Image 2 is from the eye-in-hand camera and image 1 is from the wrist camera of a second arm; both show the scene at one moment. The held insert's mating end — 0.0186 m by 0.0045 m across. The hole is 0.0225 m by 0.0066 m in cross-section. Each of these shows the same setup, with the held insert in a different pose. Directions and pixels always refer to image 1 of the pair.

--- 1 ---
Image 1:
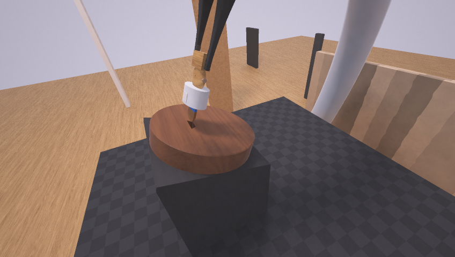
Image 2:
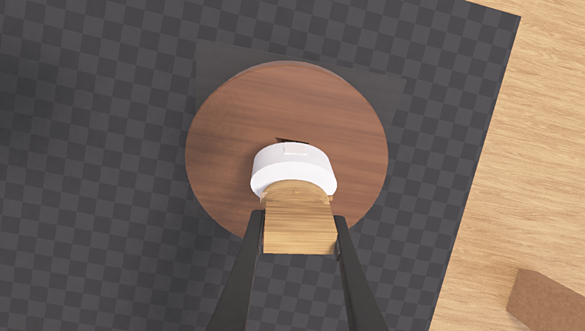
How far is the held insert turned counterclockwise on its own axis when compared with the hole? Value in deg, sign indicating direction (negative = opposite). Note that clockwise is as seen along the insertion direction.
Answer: 5

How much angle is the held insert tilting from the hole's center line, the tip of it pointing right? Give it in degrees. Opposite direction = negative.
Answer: -2

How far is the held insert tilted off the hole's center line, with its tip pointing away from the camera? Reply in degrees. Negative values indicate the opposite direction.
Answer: -4
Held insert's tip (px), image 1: (191, 120)

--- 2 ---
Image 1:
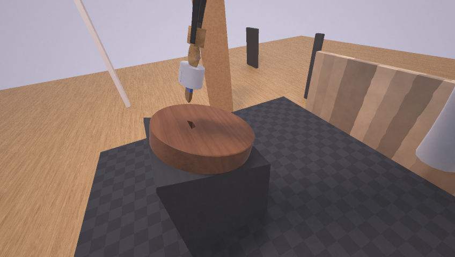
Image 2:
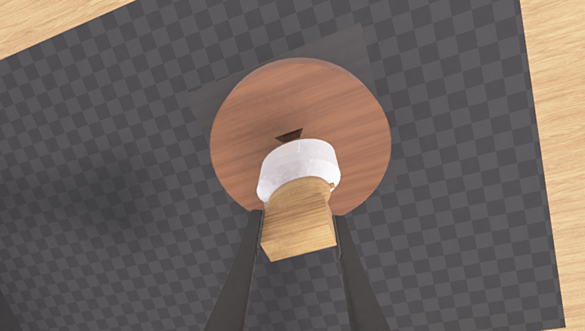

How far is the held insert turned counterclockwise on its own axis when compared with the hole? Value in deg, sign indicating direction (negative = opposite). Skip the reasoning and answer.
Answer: 0

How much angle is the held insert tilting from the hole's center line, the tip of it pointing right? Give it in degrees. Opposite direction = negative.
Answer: 0

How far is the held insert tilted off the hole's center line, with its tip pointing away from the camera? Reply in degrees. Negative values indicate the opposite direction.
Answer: 0
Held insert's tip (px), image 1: (188, 101)

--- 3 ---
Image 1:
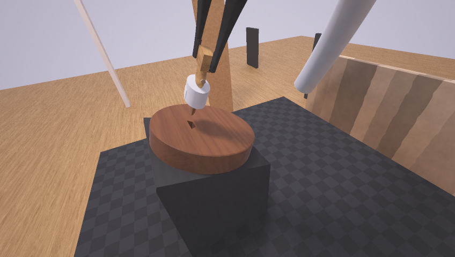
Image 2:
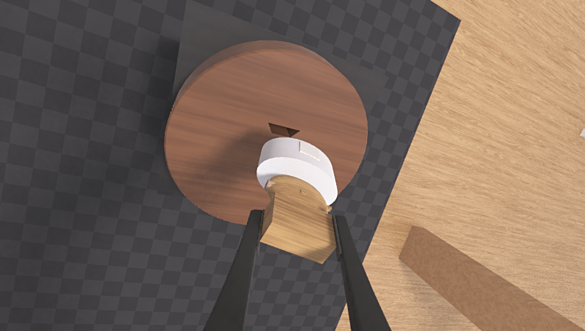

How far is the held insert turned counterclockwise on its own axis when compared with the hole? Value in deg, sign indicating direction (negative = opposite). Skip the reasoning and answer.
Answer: -6

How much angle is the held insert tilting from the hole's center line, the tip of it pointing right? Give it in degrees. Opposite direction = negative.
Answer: -5

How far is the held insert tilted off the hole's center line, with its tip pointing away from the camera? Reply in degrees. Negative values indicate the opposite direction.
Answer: 12
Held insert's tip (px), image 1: (191, 112)

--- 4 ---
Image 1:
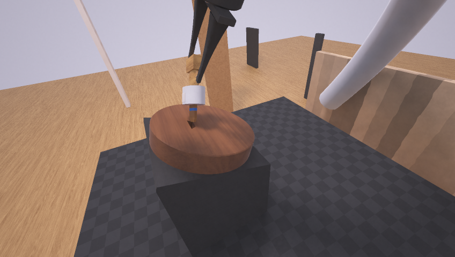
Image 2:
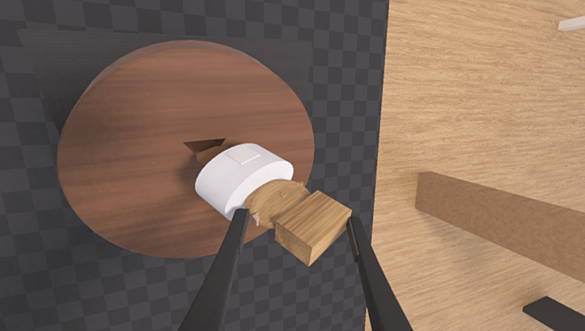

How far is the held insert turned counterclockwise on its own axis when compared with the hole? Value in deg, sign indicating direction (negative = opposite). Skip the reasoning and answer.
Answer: 2

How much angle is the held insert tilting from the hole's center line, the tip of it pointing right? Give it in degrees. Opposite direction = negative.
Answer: 8

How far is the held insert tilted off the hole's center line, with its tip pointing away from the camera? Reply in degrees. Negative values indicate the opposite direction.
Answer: -25
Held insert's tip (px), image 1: (193, 121)
